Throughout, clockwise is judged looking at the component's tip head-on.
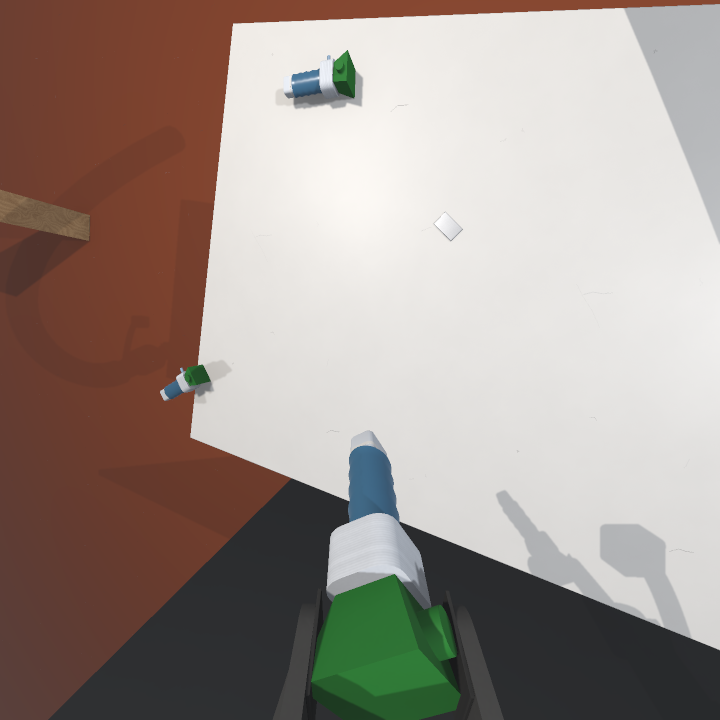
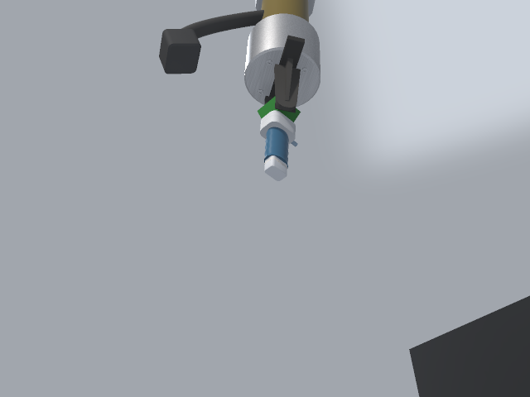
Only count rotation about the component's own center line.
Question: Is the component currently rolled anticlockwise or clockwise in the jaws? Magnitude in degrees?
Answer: clockwise, 30 deg

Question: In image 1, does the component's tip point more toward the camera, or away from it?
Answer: away
